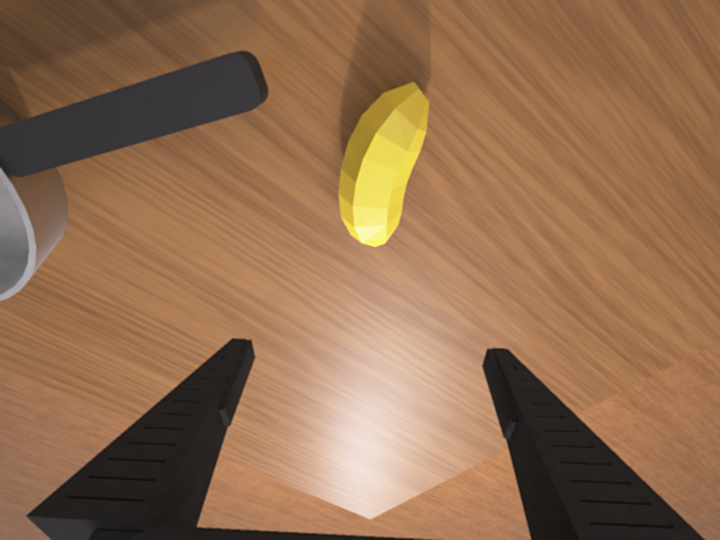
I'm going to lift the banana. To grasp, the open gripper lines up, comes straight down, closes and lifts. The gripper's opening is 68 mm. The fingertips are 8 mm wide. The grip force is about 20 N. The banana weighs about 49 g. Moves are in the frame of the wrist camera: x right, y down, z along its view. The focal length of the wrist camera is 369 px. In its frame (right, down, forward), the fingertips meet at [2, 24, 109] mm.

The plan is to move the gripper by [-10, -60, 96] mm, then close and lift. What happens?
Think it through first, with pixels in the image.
Open fingertips: [284, 204] and [406, 207]
Their height above the table: 12 mm
Way in: clear.
The fingers overlap it by 18 mm from their tips.
Width at the pads: 34 mm
Once gripped, the pads press on it about 10° from head-on.
Weight: about 49 g
Center of mass: [378, 176], 20 mm horizontally from the middle of where it's gripped
The pads can hold that.
Answer: It's held firmly, and lifts cleanly.

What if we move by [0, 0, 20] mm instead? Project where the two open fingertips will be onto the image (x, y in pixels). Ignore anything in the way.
[270, 336] and [464, 343]

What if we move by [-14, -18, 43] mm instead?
[249, 283] and [414, 289]

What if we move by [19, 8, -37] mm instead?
[298, 426] and [650, 441]

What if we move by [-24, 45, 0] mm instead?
[172, 498] and [401, 509]
